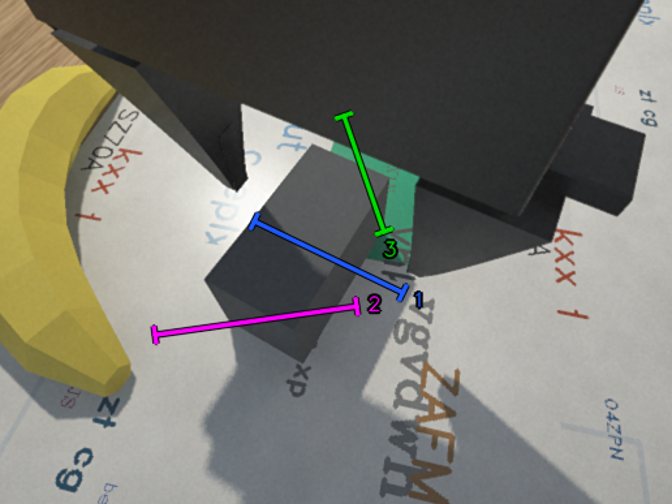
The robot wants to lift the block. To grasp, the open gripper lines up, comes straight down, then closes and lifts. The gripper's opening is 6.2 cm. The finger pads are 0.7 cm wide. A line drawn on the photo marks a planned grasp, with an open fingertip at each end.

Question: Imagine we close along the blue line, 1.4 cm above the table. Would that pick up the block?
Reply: Yes
